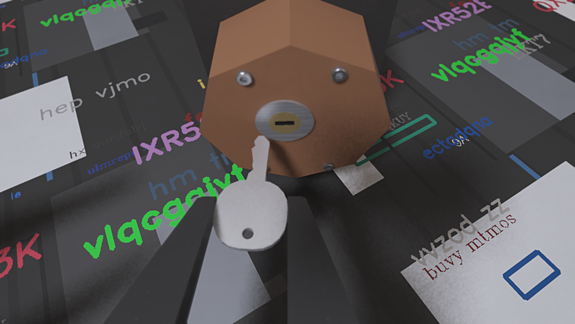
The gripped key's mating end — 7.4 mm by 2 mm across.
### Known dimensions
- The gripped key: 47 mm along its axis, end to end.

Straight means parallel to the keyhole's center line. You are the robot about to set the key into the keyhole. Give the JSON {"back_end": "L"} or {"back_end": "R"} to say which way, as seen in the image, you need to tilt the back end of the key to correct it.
{"back_end": "R"}

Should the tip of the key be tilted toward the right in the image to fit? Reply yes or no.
no

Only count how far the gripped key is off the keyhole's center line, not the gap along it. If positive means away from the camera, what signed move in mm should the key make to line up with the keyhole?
-4.2 mm

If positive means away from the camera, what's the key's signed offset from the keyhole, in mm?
+4.2 mm

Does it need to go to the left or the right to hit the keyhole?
right

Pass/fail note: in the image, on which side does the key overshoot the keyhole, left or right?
Left

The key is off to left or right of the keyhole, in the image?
Left

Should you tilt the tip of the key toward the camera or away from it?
away

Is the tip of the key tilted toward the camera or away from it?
toward

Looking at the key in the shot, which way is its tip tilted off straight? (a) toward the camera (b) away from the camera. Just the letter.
a
